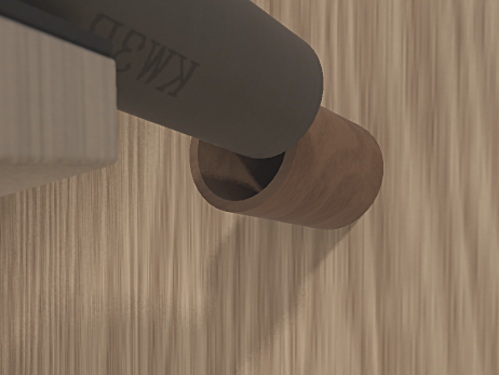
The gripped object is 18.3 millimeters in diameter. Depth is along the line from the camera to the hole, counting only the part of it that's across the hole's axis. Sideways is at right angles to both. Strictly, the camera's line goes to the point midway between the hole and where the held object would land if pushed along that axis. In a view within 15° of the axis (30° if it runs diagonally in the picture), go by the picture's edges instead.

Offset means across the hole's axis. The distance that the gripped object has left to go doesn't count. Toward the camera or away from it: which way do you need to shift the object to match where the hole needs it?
Away
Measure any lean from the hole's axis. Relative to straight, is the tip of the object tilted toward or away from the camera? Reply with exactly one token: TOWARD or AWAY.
AWAY
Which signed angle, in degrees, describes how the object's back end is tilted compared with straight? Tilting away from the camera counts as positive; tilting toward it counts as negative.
-2°
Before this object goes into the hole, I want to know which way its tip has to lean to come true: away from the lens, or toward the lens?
Toward the lens
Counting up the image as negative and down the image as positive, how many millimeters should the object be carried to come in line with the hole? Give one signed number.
+8 mm
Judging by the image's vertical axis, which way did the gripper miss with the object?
Up
